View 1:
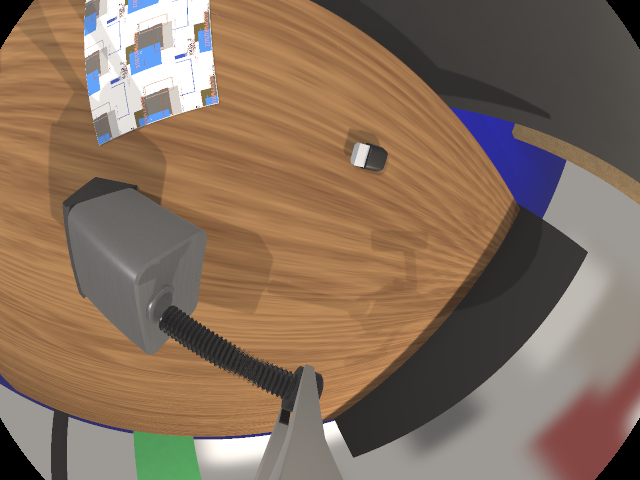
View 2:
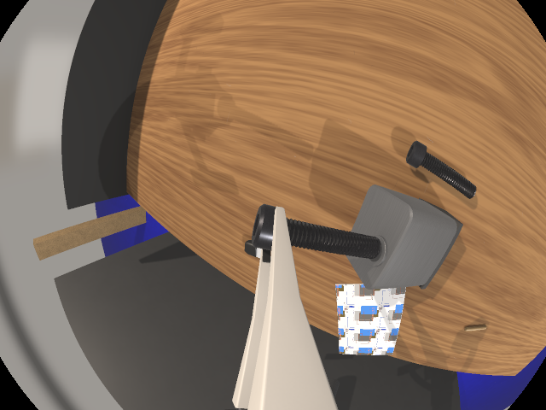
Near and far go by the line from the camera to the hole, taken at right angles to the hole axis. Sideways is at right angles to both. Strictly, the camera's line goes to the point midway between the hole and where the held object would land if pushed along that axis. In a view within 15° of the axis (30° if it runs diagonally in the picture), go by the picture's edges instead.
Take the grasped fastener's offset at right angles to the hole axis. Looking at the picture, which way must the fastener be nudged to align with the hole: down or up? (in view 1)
Up

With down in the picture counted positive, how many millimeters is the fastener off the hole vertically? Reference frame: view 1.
4.9 mm

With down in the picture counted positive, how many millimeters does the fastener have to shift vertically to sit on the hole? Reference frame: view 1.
-4.9 mm

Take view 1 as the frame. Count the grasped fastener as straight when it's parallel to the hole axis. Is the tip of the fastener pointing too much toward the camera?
Yes
